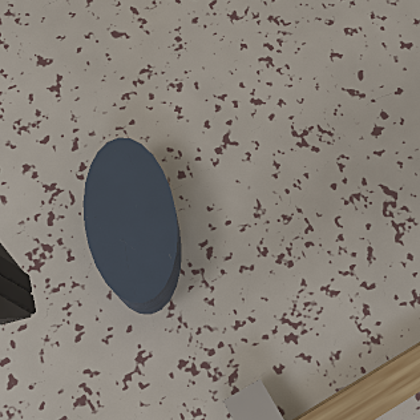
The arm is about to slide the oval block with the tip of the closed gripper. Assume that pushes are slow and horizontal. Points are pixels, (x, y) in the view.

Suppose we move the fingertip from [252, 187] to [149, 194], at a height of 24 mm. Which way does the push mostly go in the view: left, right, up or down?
left

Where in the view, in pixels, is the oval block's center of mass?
[135, 227]

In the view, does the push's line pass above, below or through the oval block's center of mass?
Above it

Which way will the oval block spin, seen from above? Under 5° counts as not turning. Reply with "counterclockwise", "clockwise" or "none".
counterclockwise
